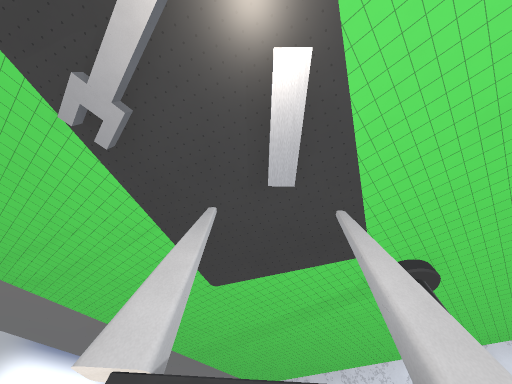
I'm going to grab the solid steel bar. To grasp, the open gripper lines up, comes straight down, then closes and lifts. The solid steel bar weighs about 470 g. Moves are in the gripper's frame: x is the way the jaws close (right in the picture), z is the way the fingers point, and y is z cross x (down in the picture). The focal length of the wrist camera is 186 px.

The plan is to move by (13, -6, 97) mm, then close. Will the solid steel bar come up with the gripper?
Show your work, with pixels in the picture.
Open fingertips: (245, 154) and (321, 155)
Their height above the table: 7 mm
Way in: clear.
The fingers overlap it by 7 mm from their tips.
Width at the pads: 31 mm
Once gripped, the pads press on it head-on.
Weight: about 470 g
Center of mass: (285, 128), 29 mm horizontally from the middle of where it's gripped
The pads can hold that.
Answer: Yes.

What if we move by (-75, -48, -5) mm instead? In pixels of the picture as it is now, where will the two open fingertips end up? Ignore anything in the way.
(77, 146) and (223, 149)

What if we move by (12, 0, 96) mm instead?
(244, 159) and (319, 160)

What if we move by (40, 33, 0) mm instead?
(269, 242) and (377, 246)

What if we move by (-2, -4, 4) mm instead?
(213, 202) and (332, 205)

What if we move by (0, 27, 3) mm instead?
(221, 233) and (327, 236)

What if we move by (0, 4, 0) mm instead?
(217, 213) and (335, 216)

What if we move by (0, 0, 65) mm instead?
(230, 170) and (315, 172)

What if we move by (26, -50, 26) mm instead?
(254, 131) and (380, 132)
